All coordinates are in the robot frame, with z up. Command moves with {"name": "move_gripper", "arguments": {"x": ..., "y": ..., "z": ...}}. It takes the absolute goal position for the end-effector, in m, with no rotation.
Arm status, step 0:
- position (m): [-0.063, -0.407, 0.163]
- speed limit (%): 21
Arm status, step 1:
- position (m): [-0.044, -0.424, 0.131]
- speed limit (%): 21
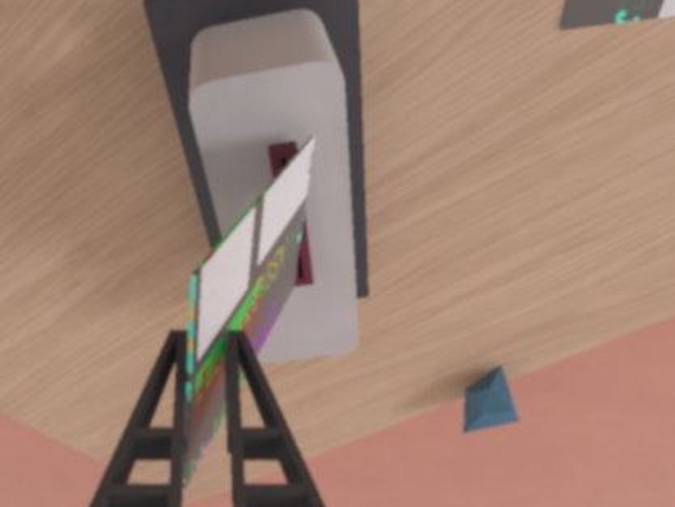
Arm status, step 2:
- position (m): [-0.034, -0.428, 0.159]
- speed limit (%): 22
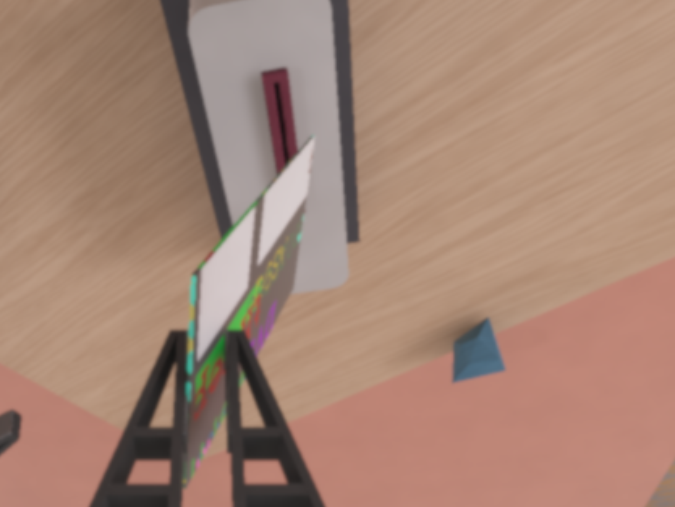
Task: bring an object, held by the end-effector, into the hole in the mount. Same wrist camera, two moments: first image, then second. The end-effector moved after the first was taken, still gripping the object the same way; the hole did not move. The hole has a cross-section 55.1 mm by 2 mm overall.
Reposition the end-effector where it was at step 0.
{"name": "move_gripper", "arguments": {"x": -0.063, "y": -0.407, "z": 0.163}}
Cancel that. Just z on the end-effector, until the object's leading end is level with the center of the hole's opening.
{"name": "move_gripper", "arguments": {"x": -0.034, "y": -0.428, "z": 0.124}}
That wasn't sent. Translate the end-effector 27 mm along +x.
{"name": "move_gripper", "arguments": {"x": -0.007, "y": -0.428, "z": 0.159}}
